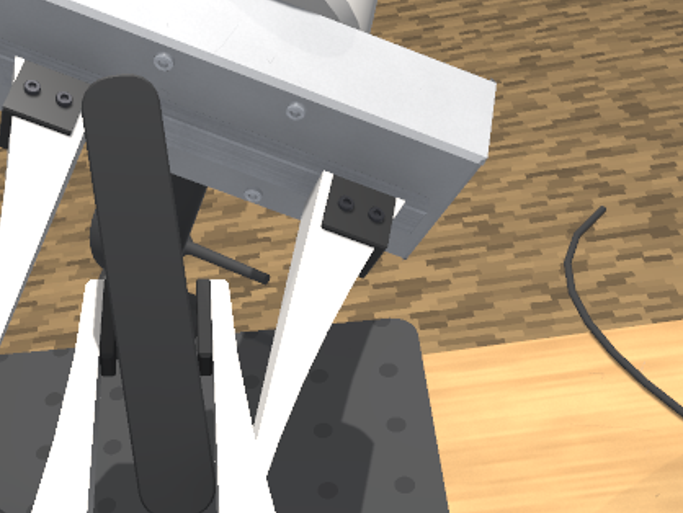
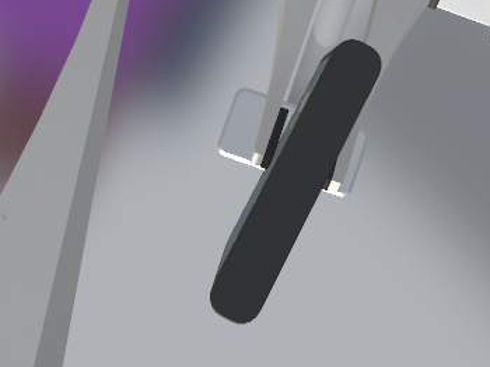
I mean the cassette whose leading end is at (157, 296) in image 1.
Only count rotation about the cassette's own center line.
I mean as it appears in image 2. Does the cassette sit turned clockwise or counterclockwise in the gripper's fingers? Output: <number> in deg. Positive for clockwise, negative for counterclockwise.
8
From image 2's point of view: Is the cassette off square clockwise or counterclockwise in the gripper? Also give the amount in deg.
Clockwise, 8°
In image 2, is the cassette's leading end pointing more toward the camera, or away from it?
Toward
